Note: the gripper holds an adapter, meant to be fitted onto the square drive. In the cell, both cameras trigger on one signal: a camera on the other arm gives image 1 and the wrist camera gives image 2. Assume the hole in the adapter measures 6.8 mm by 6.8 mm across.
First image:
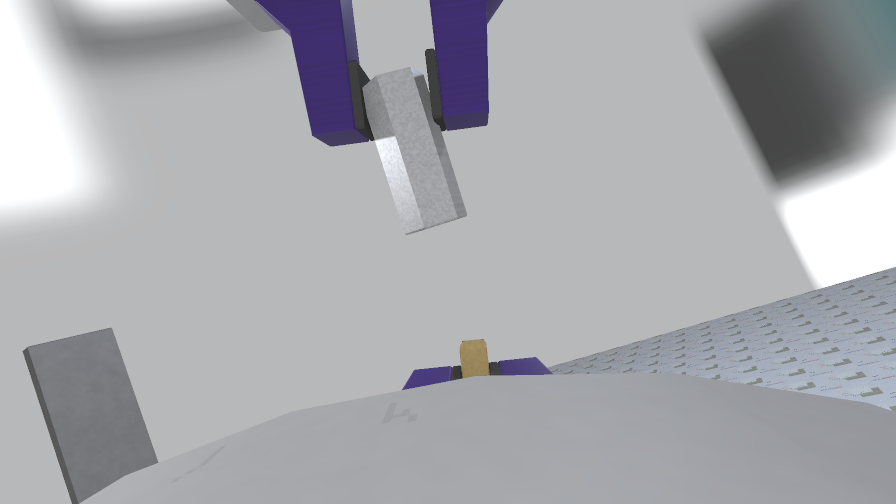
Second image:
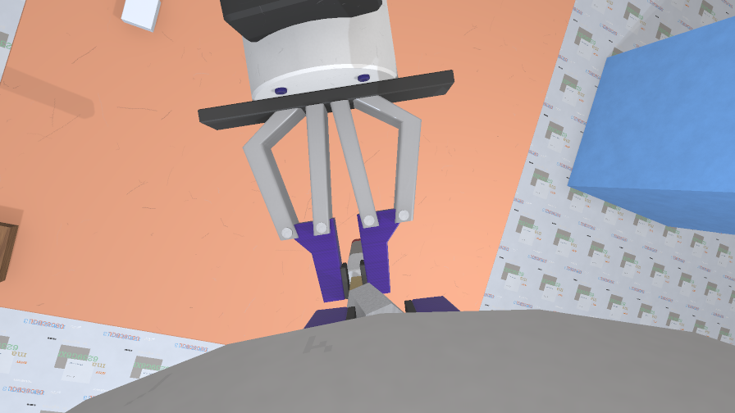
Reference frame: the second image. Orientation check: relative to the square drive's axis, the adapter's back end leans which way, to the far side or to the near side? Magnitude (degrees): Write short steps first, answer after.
Leading end at (365, 303)
10 mm back along its center line: (370, 310)
If it were straight, that would be at (365, 313)
The difference has a component of 3.2 px to the near side
At about 3.03 px/mm, that's 3.2 / 3.03 = 1.1 mm
Its back end leans asin(1.1 / 10) = 6° that way, so its leading end points to the far side
=> near side, 6°
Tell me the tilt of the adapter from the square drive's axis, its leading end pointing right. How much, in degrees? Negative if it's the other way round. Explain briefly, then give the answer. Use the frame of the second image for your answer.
Leading end at (365, 303)
10 mm back along its center line: (370, 310)
If it were straight, that would be at (365, 313)
The difference has a component of 5.3 px right
At about 3.1 px/mm, that's 5.3 / 3.1 = 1.7 mm
Its back end leans asin(1.7 / 10) = 10° that way, so its leading end points left
=> -10
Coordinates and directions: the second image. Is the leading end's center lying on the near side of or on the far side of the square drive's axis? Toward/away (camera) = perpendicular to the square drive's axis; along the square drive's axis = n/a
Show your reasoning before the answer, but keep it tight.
The second image: leading end at (365, 303), square drive at (356, 300)
The first image: leading end at (436, 225), square drive at (472, 341)
Let g be the gap along the axis, d the offset away from the second image's camera, and s the offset to the right in the second image
s ≈ 3.4 mm
In the second image it looks 0.6 mm out along the axis: 0.31 g + 0.95 d - 0.03 s = 0.6
In the first image it looks 25.9 mm out along the axis: 0.98 g + 0.18 d + 0.04 s = 25.9
Solving: g = 27.8 mm, d = -8.3 mm
=> near side
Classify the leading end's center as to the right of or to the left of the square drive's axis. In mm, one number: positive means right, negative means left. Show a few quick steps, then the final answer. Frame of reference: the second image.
Leading end at (365, 303), square drive at (356, 300)
Gap along the axis ≈ 27.8 mm
Pushed straight on, it lands at (365, 281)
Its miss has a component of 8.0 px right
Scale that way ≈ 2.35 px/mm
Offset = 8.0 / 2.35 = 3.4 mm
=> +3.4
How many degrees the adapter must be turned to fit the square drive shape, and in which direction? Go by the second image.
16° counterclockwise
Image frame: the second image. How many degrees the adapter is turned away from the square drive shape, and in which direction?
16° clockwise
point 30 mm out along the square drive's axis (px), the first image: (458, 216)
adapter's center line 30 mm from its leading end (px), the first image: (395, 94)
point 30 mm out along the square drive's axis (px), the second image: (354, 328)
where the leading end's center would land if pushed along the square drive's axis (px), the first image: (450, 350)
